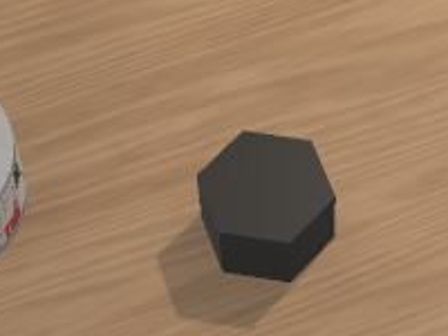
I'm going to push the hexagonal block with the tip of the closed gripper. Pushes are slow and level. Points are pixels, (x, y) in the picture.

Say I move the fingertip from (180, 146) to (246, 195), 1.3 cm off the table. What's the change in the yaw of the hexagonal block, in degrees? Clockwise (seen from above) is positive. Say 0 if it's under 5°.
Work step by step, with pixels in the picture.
In the picture, it goes mostly right.
The center of mass is at (266, 206).
The push's line passes through the center of mass.
Pushing right, through the center of mass, slides it with almost no turn.
Answer: 0
